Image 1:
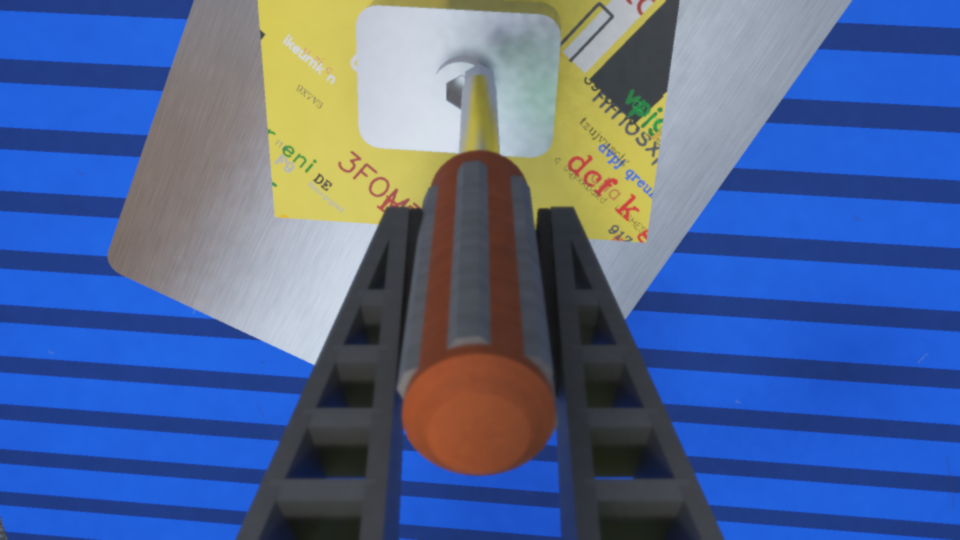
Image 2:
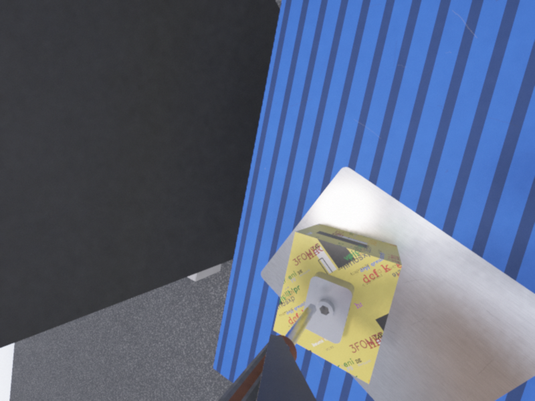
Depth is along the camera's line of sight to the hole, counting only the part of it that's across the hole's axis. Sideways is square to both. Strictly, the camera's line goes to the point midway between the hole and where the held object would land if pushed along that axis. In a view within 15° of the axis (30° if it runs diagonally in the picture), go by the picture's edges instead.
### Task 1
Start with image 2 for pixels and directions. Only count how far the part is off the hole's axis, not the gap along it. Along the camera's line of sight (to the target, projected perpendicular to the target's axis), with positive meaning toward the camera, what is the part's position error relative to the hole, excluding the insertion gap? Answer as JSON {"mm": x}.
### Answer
{"mm": 3.4}
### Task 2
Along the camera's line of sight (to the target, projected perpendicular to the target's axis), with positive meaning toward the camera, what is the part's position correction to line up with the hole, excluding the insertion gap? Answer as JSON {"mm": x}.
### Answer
{"mm": -3.4}
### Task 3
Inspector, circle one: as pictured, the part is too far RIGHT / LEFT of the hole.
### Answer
Left
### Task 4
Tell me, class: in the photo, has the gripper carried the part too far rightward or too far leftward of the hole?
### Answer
It has carried it too far leftward.
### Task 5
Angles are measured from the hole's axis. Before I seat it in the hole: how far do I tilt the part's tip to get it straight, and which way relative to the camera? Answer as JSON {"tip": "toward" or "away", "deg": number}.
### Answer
{"tip": "toward", "deg": 5}
